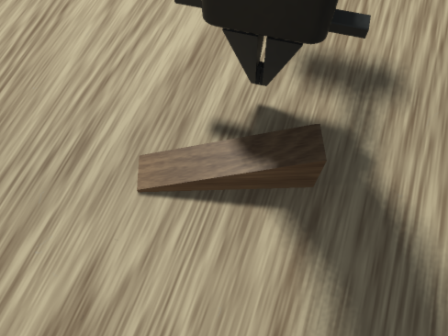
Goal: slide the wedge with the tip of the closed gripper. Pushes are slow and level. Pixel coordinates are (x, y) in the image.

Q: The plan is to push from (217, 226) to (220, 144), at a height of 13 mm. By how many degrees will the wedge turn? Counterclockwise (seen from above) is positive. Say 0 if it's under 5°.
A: -32

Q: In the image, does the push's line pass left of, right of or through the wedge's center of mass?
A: Left of it

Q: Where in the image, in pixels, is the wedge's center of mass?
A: (249, 162)

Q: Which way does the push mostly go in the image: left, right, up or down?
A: up
